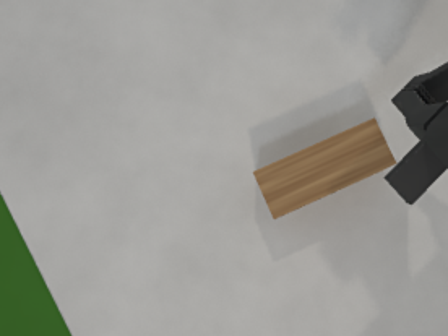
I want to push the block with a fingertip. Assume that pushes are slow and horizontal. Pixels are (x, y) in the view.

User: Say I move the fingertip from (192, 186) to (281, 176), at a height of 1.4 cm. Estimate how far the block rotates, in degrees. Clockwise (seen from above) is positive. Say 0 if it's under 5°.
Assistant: 0
